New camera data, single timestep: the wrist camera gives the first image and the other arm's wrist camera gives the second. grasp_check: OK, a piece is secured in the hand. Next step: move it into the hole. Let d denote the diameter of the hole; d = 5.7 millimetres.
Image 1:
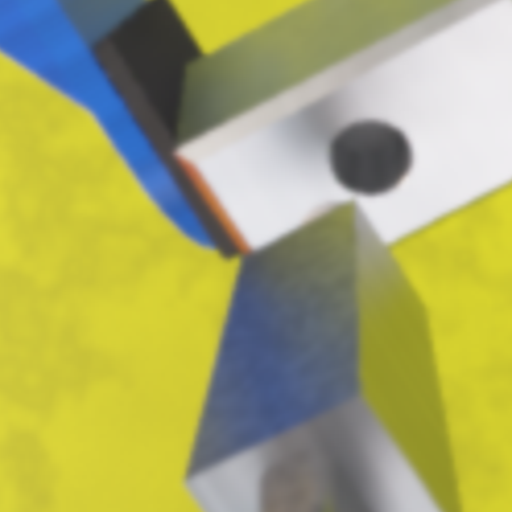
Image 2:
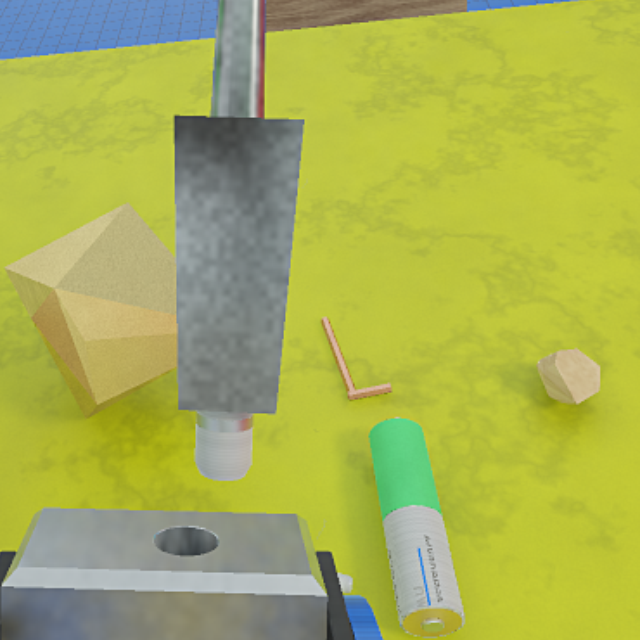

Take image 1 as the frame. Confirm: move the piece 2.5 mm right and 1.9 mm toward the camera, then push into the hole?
Yes. It's already straight, so go ahead.
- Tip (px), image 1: [335, 228]
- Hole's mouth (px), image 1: [371, 158]
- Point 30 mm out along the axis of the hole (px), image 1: [386, 404]
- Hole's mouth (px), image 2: [186, 540]
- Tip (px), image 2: [222, 471]
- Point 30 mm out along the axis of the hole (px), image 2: [189, 202]
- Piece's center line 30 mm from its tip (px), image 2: [235, 131]
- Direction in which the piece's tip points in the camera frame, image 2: [-0.03, 1.00, 0.08]
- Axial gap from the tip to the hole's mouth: 6.1 mm
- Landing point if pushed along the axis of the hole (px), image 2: [221, 538]
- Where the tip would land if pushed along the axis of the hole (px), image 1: [334, 186]
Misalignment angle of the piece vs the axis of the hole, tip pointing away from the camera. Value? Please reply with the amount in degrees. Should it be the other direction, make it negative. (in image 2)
0
